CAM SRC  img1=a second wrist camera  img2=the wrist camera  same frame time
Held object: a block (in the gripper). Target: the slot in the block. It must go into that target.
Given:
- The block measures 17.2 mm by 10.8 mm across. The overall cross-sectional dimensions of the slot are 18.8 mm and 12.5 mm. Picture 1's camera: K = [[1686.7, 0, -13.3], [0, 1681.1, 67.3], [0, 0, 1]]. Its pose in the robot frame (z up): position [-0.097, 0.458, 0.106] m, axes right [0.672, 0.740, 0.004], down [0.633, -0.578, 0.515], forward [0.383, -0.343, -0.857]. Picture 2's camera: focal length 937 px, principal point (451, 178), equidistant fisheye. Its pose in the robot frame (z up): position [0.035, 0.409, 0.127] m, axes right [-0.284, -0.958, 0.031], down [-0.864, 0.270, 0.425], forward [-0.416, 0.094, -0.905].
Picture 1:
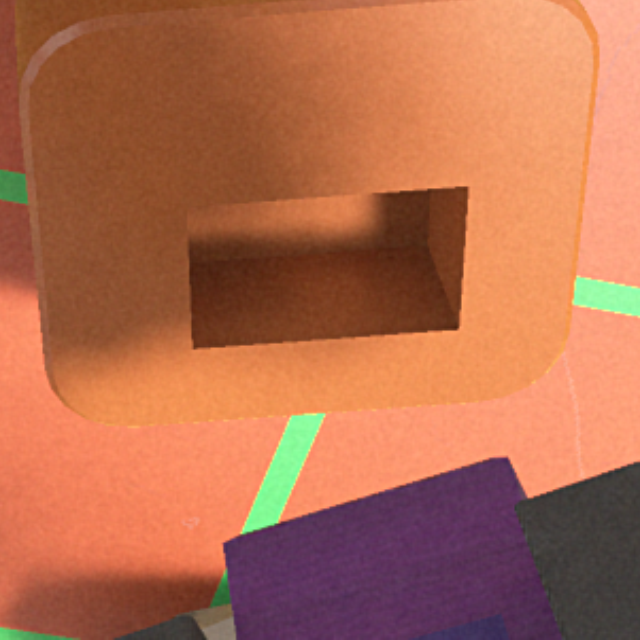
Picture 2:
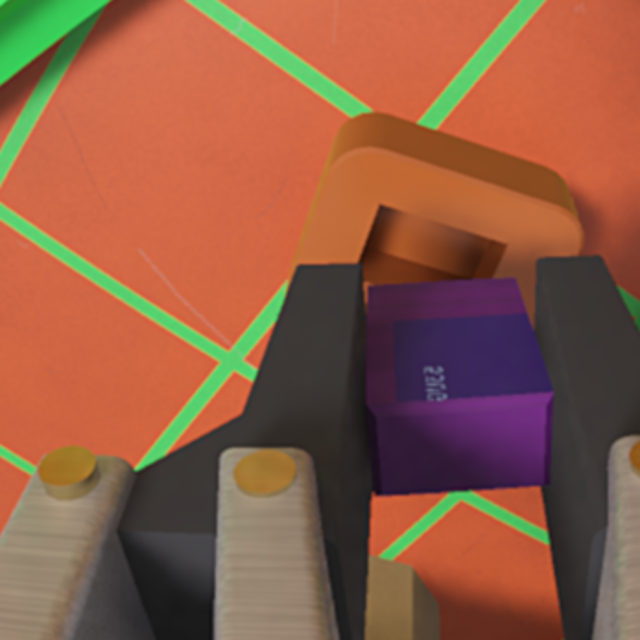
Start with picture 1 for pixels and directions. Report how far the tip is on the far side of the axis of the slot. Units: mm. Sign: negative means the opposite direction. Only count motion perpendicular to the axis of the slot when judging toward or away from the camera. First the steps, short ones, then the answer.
Picture 1: tip at (388, 538), slot at (326, 270)
Picture 2: tip at (442, 319), slot at (429, 261)
Let g be the gap along the axis, d the offset away from picture 1's camera, and s the offset to the right in picture 1
s ≈ -0.8 mm
In picture 1 it looks 16.2 mm out along the axis: 0.63 g + 0.77 d = 16.2
In picture 2 it looks 7.0 mm out along the axis: 0.5 g - 0.86 d - 0.12 s = 7.0
Solving: g = 20.8 mm, d = 4.0 mm
So: 4.0
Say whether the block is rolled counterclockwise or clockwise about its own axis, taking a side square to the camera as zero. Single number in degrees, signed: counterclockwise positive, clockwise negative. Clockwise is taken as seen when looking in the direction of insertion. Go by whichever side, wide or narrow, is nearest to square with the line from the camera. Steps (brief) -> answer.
Across its tip, its midline runs from (267, 574) to (514, 501)
Square to the camera, that would run from (261, 561) to (518, 514)
So it's rolled about 10° counterclockwise
So: 10
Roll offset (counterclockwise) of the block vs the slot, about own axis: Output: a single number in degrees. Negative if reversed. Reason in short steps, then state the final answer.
Across its tip, its midline runs from (267, 574) to (514, 501)
Matched to the slot, that would run from (258, 547) to (518, 529)
So it's rolled about 21° counterclockwise
So: 21
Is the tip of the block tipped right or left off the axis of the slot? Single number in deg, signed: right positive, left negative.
2
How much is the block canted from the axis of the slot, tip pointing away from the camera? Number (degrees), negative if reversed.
-7
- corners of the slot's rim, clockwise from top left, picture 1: (186, 207), (469, 185), (459, 329), (192, 349)
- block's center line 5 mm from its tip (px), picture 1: (405, 611)
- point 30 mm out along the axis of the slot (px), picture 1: (425, 614)
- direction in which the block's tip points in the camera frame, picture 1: [-0.01, -0.62, 0.79]
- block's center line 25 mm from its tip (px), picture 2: (460, 438)
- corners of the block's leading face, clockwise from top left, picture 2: (375, 288), (506, 281), (506, 348), (379, 356)
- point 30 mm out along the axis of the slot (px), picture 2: (432, 395)
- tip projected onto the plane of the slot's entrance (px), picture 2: (438, 236)
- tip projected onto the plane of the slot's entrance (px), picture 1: (327, 317)
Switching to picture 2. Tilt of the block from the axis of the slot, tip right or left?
left
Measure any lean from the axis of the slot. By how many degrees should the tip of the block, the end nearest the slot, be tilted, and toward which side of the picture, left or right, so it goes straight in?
3° to the right
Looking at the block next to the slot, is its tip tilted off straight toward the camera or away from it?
Its tip is tilted off away from the camera.
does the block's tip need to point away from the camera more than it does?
no
